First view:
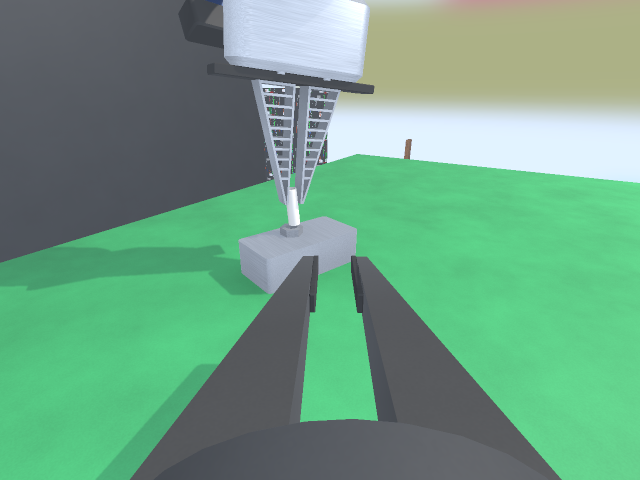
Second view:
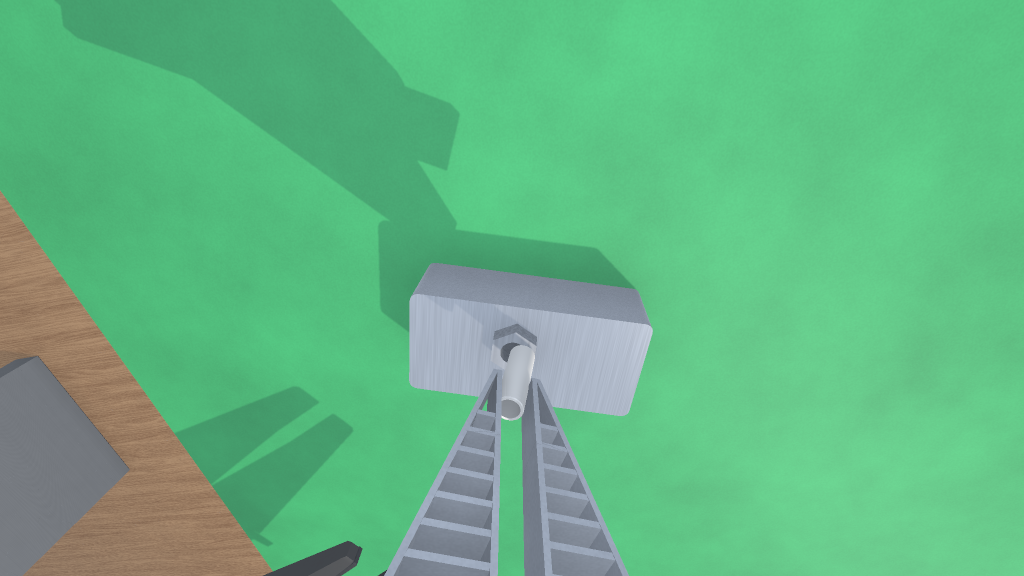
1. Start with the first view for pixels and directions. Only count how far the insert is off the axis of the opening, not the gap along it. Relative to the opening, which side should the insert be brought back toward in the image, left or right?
Left

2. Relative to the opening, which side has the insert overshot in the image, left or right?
Right

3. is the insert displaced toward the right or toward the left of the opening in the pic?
toward the right

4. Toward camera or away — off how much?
2.4 mm away from the camera.

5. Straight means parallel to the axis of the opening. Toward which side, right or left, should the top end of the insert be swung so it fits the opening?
right

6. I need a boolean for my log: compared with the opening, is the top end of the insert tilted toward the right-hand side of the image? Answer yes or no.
no

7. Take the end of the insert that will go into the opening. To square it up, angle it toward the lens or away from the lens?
Toward the lens

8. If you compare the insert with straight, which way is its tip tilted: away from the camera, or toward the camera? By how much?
Away from the camera, 2 degrees

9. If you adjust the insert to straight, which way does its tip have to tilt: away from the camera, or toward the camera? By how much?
Toward the camera, 2 degrees
